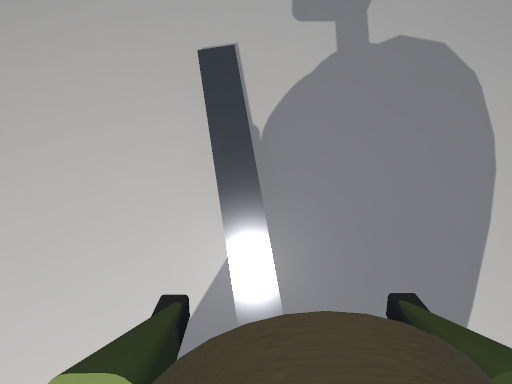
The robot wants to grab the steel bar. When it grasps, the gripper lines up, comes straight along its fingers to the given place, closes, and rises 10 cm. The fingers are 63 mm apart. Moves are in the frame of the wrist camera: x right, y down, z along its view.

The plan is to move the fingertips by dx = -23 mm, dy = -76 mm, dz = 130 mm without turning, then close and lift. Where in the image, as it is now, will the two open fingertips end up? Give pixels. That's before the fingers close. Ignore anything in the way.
(192, 135) and (283, 135)

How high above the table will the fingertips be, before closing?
26 mm

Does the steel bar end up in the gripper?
No

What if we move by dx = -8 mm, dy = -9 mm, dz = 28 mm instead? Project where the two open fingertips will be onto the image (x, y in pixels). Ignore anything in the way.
(183, 261) and (340, 260)

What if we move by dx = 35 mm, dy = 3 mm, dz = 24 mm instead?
(291, 295) and (453, 294)
